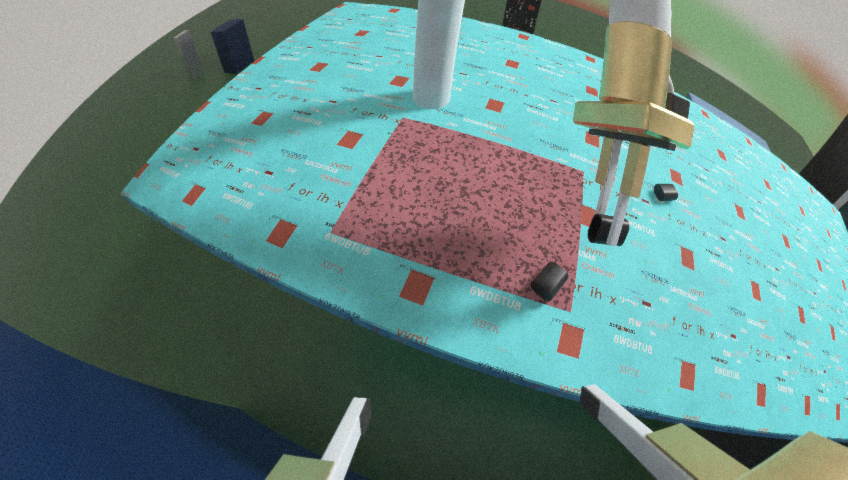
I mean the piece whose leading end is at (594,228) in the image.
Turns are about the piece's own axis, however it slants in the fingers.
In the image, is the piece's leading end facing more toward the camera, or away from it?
toward
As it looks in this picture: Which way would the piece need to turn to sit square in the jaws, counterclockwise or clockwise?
counterclockwise
